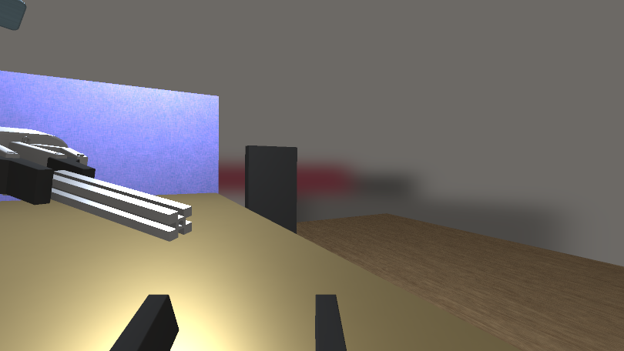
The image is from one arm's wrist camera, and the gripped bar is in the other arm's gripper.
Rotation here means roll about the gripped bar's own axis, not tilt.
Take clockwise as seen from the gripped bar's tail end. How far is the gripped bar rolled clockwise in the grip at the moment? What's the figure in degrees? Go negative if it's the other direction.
9
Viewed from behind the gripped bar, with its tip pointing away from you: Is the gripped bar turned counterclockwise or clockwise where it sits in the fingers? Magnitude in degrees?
clockwise, 9°
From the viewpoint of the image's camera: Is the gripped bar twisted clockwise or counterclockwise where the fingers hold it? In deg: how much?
counterclockwise, 9°
